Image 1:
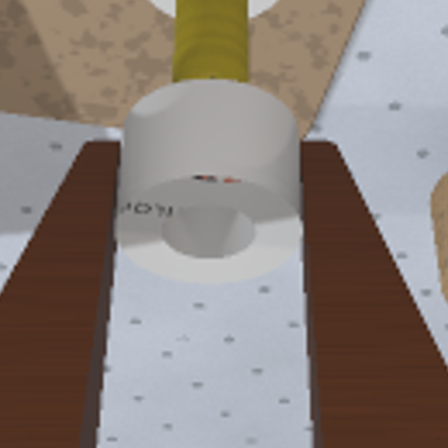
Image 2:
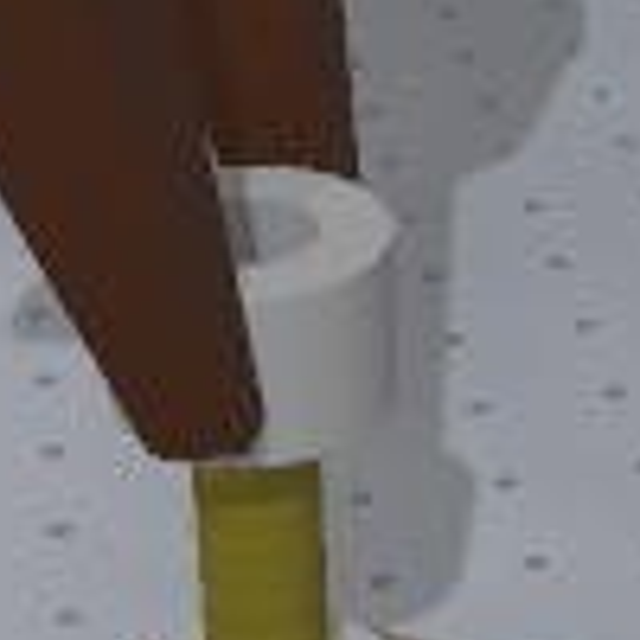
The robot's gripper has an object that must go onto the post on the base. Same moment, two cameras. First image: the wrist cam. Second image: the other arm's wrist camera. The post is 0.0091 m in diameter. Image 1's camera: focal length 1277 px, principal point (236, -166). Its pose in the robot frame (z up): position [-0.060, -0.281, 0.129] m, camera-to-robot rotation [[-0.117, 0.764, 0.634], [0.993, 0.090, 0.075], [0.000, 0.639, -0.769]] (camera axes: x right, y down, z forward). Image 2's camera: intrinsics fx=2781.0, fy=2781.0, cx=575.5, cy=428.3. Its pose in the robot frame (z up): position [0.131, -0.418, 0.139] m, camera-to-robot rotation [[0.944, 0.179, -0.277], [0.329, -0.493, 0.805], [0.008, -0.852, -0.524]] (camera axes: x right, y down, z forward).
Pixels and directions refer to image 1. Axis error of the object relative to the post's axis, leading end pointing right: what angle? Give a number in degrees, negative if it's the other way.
0
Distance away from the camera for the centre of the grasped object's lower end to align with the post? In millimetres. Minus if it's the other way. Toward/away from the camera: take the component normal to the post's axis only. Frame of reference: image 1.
-0.2
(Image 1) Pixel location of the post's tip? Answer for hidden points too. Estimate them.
(210, 103)
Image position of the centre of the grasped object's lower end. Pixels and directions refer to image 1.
(210, 133)
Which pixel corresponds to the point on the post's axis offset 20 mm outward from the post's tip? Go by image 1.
(207, 259)
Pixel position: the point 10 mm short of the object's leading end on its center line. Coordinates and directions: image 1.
(209, 210)
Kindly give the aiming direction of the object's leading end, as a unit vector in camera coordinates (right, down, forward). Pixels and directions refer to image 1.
[0.00, -0.64, 0.77]
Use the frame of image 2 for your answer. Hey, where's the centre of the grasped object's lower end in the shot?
(255, 394)
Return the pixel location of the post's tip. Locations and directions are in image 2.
(254, 444)
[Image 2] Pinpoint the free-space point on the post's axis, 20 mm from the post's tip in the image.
(238, 186)
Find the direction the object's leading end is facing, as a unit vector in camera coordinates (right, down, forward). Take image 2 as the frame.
[-0.01, 0.85, 0.52]
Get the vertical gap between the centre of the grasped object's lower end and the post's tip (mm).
4.0 mm
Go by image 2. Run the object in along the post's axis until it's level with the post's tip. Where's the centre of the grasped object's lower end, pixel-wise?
(258, 444)
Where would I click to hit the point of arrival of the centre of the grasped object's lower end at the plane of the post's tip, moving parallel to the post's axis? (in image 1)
(211, 104)
